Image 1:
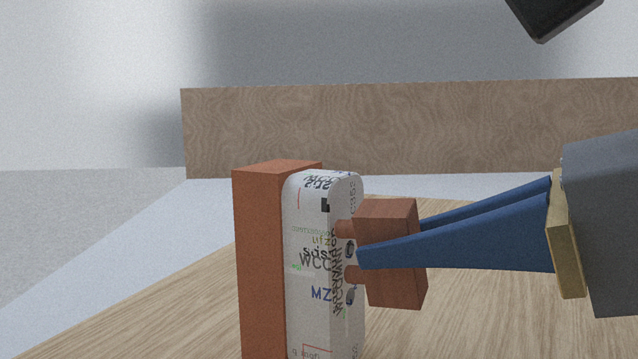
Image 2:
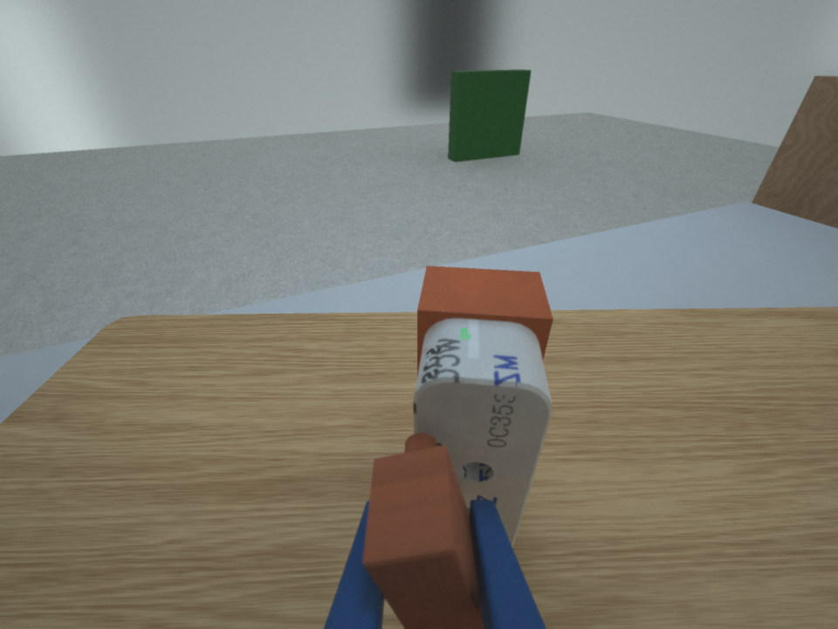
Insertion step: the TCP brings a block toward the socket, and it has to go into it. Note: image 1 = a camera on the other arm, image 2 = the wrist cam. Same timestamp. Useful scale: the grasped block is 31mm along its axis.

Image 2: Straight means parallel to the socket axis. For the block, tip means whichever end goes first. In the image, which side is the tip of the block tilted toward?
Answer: Left
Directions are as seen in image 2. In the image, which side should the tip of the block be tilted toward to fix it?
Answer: Right
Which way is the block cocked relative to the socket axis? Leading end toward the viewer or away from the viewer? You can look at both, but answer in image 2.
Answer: away
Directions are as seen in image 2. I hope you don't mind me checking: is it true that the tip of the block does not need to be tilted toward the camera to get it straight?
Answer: No
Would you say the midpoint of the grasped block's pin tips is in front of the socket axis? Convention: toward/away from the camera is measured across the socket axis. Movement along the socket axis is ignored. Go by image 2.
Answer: yes
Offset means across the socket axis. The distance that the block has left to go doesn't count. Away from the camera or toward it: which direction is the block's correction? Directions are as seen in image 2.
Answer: Away from the camera.
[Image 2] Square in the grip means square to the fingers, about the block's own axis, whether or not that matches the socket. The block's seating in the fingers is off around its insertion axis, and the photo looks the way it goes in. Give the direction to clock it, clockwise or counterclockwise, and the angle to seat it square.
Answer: clockwise, 15°
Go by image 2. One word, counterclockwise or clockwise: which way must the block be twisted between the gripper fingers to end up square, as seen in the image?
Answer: clockwise
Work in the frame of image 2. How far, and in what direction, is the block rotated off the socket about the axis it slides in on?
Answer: 15 degrees counterclockwise
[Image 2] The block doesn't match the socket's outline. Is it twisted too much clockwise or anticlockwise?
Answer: anticlockwise
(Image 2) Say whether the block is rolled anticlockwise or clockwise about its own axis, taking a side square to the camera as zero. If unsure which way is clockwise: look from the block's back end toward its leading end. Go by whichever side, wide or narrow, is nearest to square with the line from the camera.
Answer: anticlockwise
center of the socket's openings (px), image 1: (349, 273)
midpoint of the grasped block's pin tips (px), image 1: (342, 251)
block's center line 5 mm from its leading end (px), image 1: (353, 252)
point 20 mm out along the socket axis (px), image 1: (394, 282)
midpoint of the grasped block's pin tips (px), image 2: (431, 470)
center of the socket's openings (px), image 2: (473, 494)
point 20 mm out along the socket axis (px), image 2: (473, 578)
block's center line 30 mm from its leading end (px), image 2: (438, 612)
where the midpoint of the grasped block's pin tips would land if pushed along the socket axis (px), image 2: (432, 460)
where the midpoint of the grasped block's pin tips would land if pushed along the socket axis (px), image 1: (335, 250)
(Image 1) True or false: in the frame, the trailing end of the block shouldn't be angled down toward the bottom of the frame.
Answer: False
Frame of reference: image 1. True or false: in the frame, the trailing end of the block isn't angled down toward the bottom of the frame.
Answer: True
